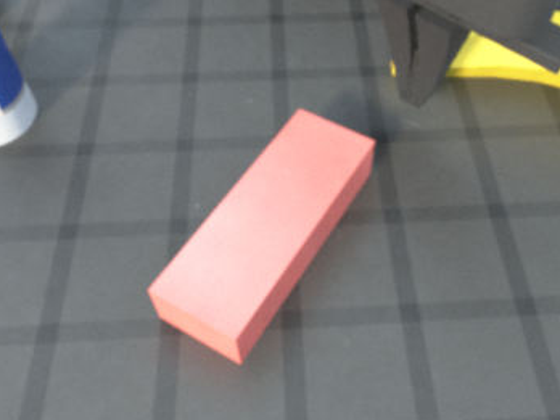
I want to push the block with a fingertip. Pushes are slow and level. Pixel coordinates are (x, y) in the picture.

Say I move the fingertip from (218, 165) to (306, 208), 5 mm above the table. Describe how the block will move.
It slides, and turns clockwise by about 35° (seen from above).
